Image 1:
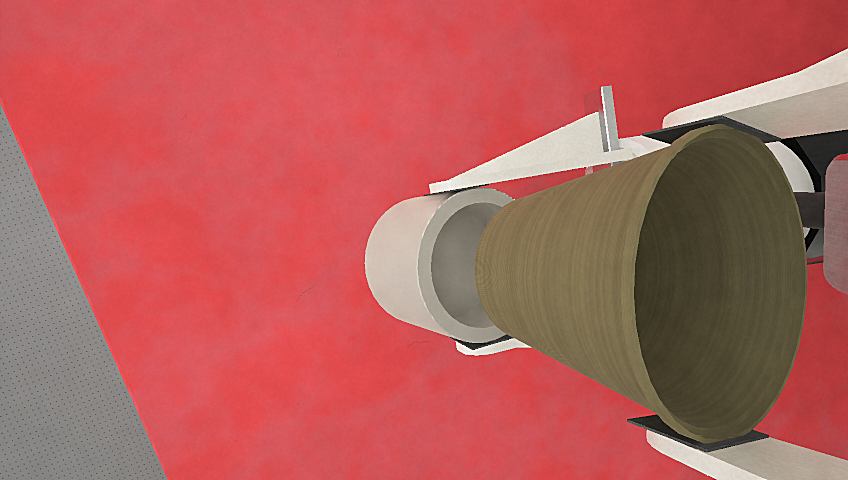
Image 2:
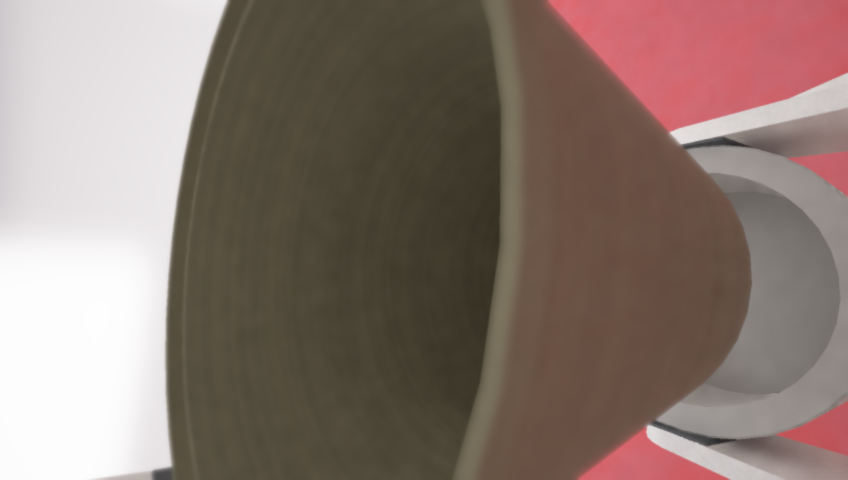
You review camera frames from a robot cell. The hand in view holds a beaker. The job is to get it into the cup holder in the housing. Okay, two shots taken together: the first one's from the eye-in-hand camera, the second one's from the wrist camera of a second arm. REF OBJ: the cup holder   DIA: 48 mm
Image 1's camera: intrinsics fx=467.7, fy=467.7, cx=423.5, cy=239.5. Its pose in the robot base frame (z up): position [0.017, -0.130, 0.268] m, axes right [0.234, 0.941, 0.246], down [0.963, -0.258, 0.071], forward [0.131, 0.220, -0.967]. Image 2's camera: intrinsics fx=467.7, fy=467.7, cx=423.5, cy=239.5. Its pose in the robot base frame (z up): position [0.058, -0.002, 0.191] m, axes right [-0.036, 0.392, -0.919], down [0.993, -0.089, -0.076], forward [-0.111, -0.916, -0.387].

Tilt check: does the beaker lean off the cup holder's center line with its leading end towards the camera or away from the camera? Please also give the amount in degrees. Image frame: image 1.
0.0°

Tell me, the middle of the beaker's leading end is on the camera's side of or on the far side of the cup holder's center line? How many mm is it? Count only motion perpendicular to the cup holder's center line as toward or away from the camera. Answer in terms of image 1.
camera's side, 3.3 mm

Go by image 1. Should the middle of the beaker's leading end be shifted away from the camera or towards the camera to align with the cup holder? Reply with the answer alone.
away
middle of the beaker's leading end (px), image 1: [532, 268]
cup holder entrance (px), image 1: [485, 265]
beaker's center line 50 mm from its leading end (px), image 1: [682, 279]
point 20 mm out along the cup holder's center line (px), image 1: [520, 267]
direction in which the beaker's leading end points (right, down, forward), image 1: [-0.49, 0.00, 0.87]
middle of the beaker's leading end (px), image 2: [597, 272]
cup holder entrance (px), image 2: [688, 286]
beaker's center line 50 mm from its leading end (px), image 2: [345, 247]
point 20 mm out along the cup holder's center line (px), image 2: [642, 282]
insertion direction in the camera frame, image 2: [0.78, 0.10, 0.62]
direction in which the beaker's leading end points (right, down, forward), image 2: [0.78, 0.10, 0.62]
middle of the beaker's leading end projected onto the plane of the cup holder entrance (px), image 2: [673, 280]
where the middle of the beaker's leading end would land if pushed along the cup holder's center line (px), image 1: [478, 264]

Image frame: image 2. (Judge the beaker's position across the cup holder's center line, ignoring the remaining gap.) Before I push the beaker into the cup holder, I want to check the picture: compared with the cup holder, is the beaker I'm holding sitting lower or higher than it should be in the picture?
higher
